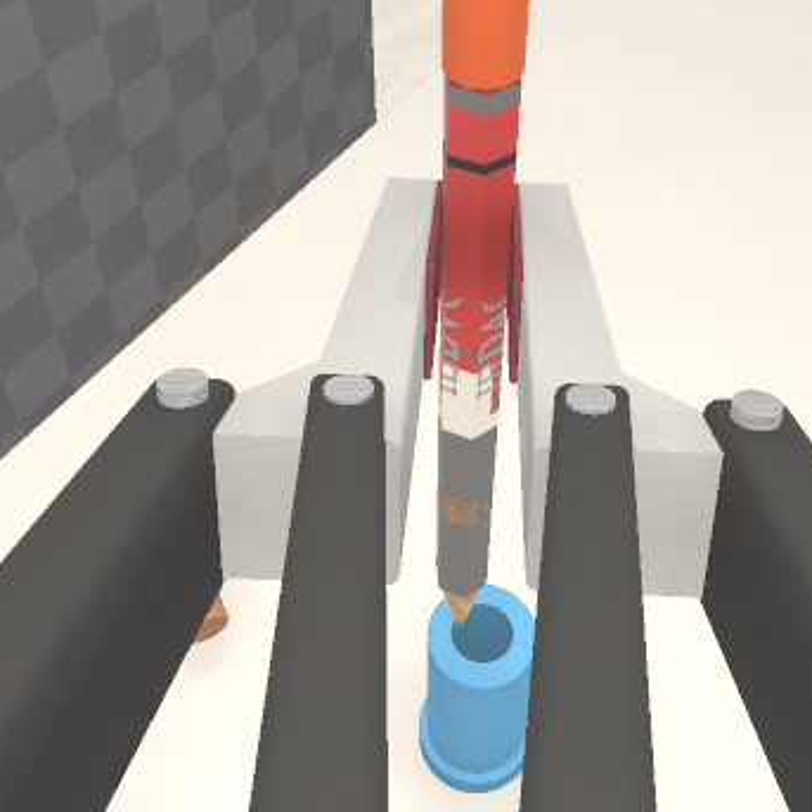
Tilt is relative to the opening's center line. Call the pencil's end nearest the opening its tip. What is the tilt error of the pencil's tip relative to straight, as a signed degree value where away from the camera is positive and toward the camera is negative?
-1.8°
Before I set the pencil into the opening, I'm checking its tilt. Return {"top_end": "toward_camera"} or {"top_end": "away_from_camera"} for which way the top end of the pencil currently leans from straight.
{"top_end": "away_from_camera"}
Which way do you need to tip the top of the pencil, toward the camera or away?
toward
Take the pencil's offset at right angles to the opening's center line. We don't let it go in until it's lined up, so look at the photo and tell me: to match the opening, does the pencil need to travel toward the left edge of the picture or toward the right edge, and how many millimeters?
Toward the right edge, 4.9 mm
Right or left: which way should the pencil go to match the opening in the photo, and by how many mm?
Right, 4.9 mm
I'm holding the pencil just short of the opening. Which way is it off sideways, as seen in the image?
Left.
